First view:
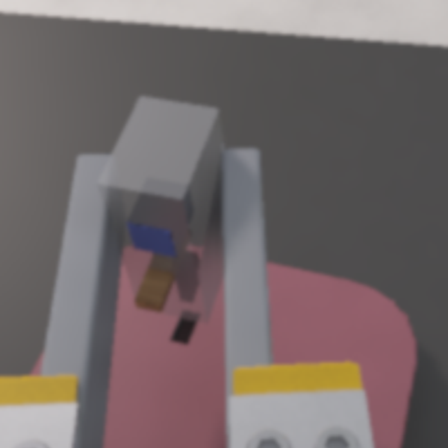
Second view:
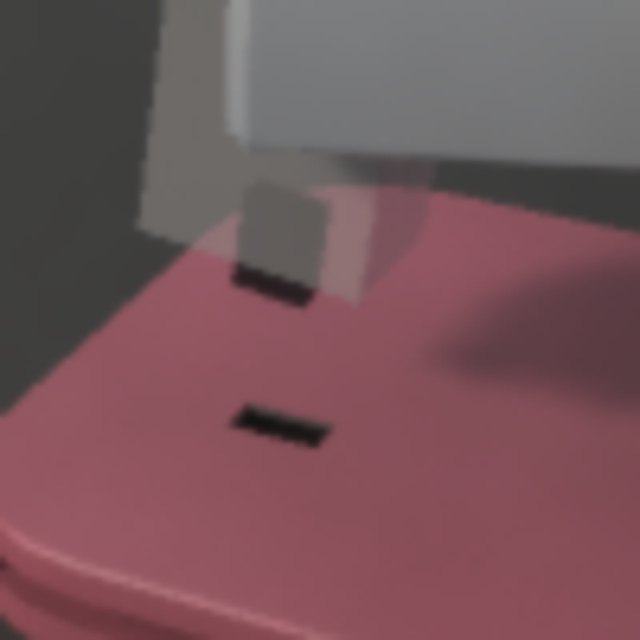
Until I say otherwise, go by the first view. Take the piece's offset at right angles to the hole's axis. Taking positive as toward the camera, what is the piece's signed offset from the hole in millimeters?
-1 mm

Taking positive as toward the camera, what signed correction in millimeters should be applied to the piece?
+1 mm

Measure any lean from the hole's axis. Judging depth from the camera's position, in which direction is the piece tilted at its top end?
Toward the camera's position

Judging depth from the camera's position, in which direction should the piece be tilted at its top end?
Away from the camera's position

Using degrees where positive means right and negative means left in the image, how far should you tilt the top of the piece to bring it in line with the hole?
3°

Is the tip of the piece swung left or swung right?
It's swung right.

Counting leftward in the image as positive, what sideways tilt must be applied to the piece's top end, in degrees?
-3°

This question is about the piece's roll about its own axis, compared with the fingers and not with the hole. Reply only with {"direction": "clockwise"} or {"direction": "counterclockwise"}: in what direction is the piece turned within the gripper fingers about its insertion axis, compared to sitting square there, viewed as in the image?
{"direction": "clockwise"}

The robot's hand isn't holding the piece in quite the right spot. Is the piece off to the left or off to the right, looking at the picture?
It's off to the right.

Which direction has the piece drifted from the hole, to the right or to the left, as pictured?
It has drifted to the right.

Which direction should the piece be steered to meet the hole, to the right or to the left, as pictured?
It should be steered to the left.
